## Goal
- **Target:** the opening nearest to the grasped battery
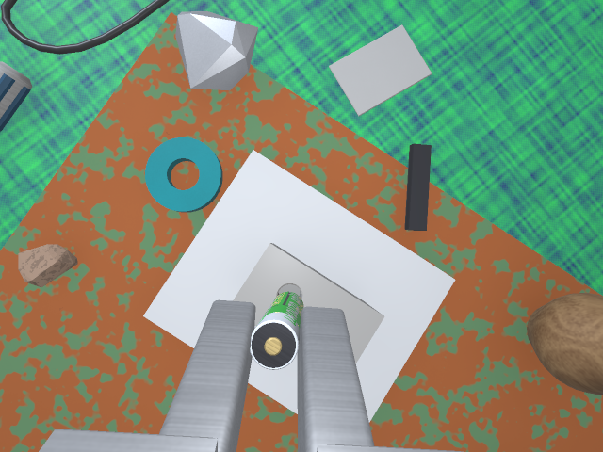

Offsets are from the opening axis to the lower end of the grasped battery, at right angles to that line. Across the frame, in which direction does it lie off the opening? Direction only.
left
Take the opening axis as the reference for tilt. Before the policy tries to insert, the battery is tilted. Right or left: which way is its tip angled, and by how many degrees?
Right, 4 degrees
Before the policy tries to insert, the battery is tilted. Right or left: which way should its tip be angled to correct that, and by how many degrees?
Left, 4 degrees
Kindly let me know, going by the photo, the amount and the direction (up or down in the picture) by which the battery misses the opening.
Up, 2.7 mm
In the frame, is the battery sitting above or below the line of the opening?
Above
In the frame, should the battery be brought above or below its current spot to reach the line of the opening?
Below
